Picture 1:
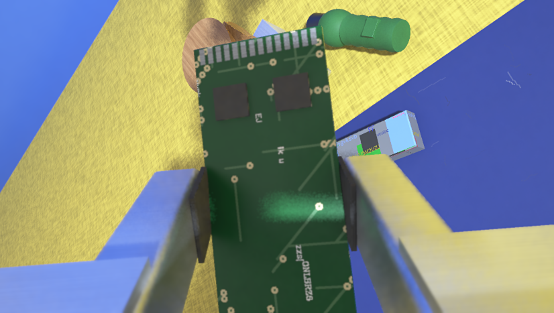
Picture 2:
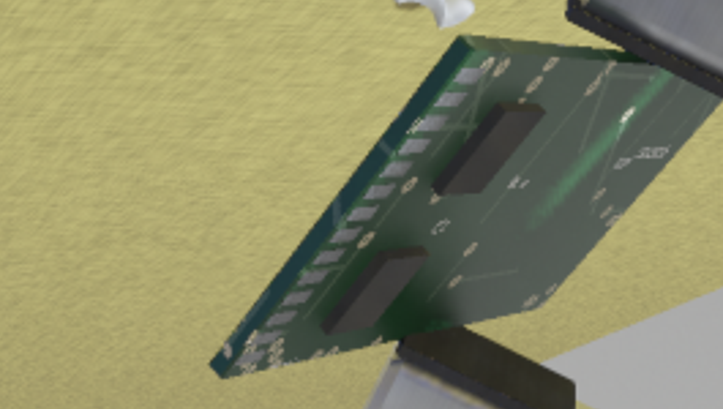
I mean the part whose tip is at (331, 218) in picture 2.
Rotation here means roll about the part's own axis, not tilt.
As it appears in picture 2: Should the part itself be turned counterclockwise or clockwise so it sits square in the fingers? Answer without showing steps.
counterclockwise

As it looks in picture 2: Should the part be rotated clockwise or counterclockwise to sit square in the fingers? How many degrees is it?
counterclockwise, 14°

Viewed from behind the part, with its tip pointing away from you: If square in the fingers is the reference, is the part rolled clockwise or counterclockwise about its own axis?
counterclockwise

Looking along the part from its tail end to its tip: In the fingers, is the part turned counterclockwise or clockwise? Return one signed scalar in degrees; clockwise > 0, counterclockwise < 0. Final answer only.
-14
